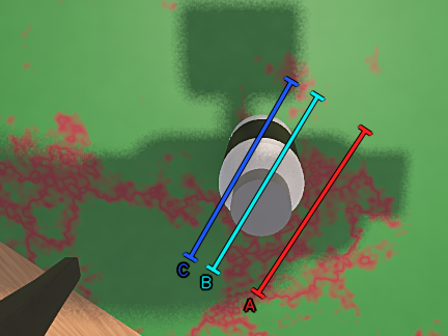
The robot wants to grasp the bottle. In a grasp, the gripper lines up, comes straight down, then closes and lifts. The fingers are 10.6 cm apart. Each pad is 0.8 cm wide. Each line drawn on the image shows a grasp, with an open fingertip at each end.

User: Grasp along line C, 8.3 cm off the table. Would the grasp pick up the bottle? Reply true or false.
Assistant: false
